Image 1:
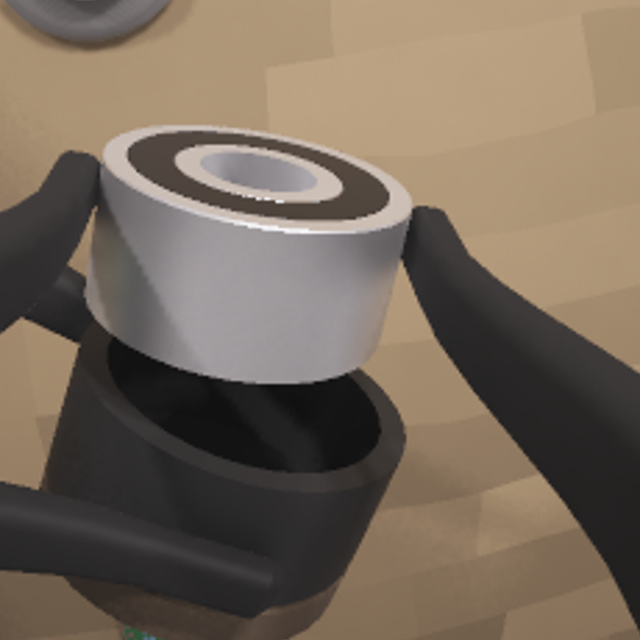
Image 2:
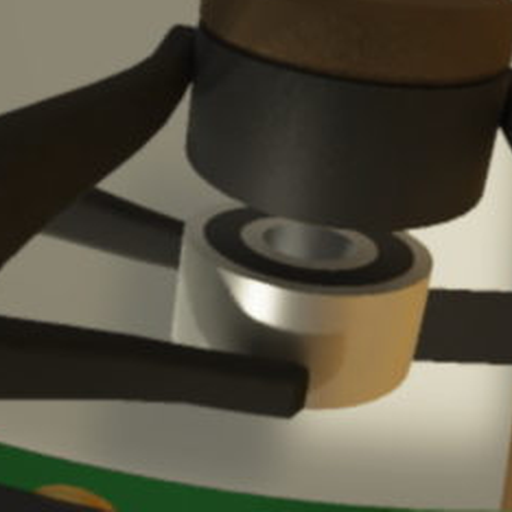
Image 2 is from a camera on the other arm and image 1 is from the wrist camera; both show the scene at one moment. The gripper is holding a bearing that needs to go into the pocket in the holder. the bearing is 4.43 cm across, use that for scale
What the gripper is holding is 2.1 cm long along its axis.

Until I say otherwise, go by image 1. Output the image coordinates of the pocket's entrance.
(246, 385)
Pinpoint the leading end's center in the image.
(233, 307)
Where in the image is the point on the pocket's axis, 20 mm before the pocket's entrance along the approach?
(286, 273)
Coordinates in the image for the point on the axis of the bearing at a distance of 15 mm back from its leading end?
(251, 213)
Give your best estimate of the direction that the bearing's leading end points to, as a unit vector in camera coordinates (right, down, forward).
[-0.14, 0.95, 0.28]
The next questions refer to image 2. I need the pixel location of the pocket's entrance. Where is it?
(336, 160)
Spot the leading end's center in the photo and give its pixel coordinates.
(309, 241)
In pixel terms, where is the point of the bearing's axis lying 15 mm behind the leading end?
(297, 315)
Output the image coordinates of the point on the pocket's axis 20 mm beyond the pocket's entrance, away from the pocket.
(319, 256)
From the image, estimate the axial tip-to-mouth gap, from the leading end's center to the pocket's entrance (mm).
13.7
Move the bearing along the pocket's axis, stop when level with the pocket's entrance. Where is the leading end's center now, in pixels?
(321, 172)
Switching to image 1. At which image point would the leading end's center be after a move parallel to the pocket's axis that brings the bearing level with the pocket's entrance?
(207, 383)
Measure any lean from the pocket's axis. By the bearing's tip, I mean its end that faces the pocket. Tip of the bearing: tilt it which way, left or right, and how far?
7° to the left
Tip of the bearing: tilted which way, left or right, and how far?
7° to the right
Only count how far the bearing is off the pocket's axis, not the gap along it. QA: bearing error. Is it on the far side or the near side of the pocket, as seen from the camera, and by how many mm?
Near side, 3.6 mm
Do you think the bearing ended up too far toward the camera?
Yes
